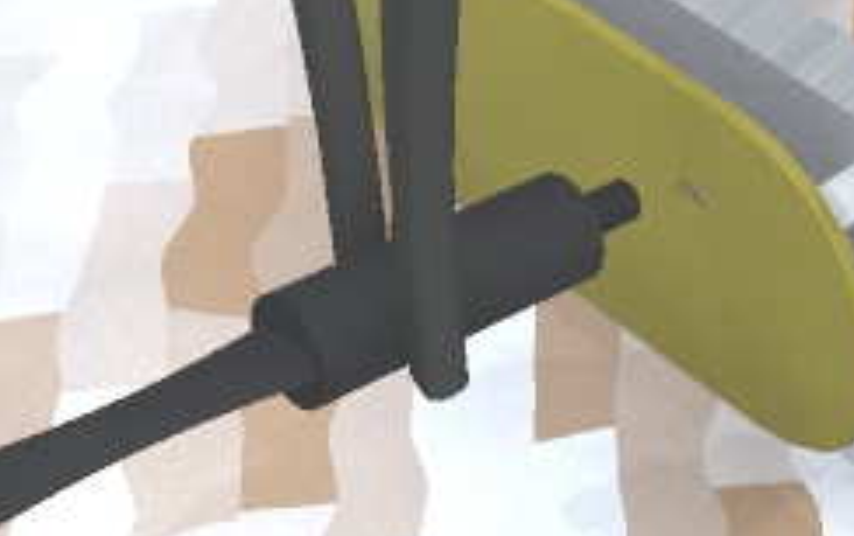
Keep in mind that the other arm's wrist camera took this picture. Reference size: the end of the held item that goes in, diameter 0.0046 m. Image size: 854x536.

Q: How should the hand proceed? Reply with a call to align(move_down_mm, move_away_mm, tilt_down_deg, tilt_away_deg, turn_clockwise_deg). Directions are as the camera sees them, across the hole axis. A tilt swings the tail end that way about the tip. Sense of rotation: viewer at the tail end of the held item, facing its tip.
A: align(3.5, 2.3, 6, 7, 0)
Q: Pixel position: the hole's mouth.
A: (689, 199)
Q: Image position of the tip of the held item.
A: (627, 198)
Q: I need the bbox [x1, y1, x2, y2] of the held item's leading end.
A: [612, 178, 641, 219]
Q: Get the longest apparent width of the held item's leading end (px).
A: 44 px
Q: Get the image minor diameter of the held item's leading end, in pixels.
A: 24 px
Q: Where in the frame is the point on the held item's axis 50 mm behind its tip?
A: (185, 399)
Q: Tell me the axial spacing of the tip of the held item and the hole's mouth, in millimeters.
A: 7.1 mm
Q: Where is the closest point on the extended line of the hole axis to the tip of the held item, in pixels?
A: (637, 232)
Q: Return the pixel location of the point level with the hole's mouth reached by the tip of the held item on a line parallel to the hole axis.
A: (679, 166)
